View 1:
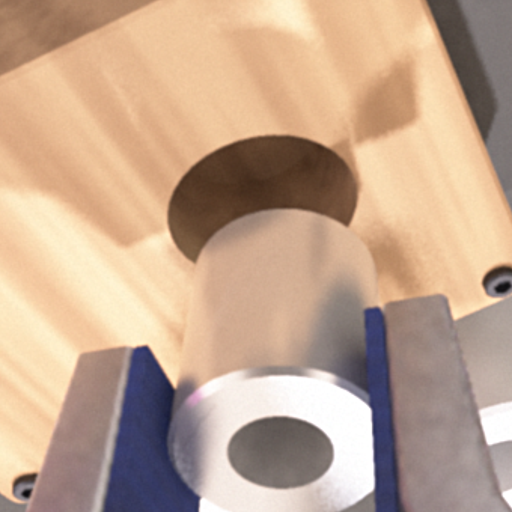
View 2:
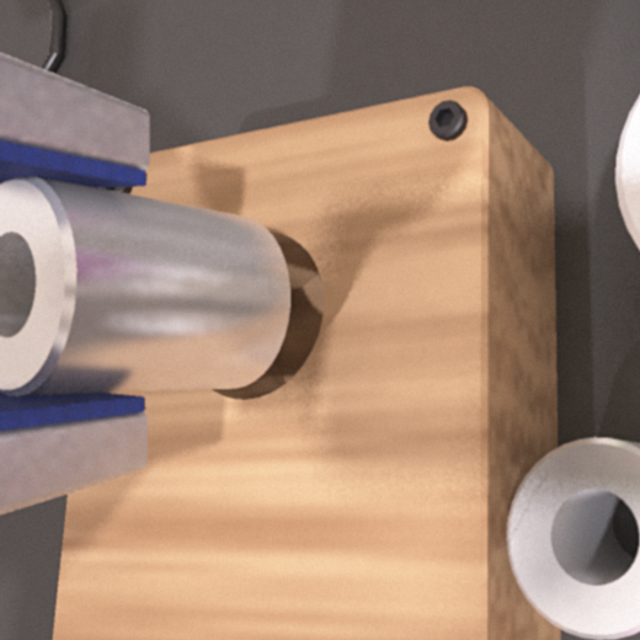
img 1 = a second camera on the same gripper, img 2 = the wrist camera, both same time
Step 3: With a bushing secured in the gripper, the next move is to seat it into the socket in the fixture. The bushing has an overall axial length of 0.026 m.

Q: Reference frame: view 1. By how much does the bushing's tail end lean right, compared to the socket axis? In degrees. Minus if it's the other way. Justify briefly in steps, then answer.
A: Leading end at (285,282)
20 mm back along its center line: (282,410)
If it were straight, that would be at (317,421)
The difference has a component of 32.1 px left
At about 9.31 px/mm, that's 32.1 / 9.31 = 3.4 mm
Its tail end leans asin(3.4 / 20) = 10° that way, so its leading end points right
Answer: -10
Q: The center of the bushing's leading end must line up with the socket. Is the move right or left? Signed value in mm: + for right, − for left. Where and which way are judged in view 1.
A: -0.6
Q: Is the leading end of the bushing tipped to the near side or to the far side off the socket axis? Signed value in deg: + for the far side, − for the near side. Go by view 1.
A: +8
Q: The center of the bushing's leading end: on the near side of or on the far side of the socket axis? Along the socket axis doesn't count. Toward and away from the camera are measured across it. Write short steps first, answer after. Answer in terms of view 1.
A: View 1: leading end at (285,282), socket at (264,210)
View 2: leading end at (231,302), socket at (252,314)
Let g be the gap along the axis, d the offset away from view 1's camera, and s the offset to the right in view 1
s ≈ 0.6 mm
In view 1 it looks 9.5 mm out along the axis: 0.7 g + 0.72 d = 9.5
In view 2 it looks 2.9 mm out along the axis: 0.71 g - 0.71 d + 0.03 s = 2.9
Solving: g = 8.7 mm, d = 4.7 mm
Answer: far side
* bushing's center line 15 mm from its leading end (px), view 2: (114,292)
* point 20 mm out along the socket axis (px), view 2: (129,280)
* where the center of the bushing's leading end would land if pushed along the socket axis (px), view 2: (278,315)
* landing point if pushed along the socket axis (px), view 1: (274,234)
